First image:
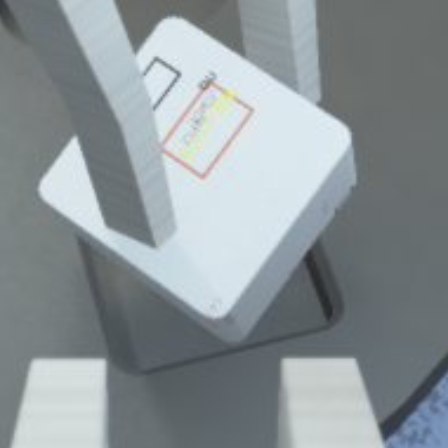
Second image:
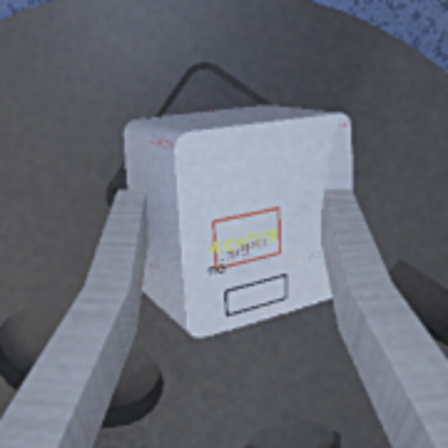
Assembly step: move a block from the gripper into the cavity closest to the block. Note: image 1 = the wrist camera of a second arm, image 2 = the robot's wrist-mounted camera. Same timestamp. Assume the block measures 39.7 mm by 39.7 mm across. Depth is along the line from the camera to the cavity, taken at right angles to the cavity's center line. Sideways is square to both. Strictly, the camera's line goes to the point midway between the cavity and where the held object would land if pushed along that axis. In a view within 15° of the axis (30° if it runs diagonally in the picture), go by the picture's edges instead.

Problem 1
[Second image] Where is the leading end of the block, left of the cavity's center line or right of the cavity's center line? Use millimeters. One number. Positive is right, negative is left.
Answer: -4
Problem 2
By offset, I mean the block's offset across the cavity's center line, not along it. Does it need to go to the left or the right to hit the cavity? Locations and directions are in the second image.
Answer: right
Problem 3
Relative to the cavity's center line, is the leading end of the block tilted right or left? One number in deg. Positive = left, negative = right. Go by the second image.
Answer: 21.2
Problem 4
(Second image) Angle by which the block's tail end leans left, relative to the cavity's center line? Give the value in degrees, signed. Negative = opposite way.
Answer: -21.2
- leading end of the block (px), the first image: [213, 202]
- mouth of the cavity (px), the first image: [202, 252]
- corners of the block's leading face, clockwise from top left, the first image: [191, 61], [363, 175], [236, 350], [66, 228]
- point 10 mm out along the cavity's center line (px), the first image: [202, 223]
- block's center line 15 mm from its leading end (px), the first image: [202, 182]
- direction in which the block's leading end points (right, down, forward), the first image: [0.16, 0.24, 0.96]
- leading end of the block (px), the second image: [209, 196]
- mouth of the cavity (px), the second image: [220, 177]
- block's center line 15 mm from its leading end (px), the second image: [242, 210]
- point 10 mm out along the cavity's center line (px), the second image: [226, 190]
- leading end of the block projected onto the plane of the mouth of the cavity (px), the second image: [203, 180]
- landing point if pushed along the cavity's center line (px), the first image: [213, 235]
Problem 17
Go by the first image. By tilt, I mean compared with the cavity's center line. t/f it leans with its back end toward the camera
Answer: true
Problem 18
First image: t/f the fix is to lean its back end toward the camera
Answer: false
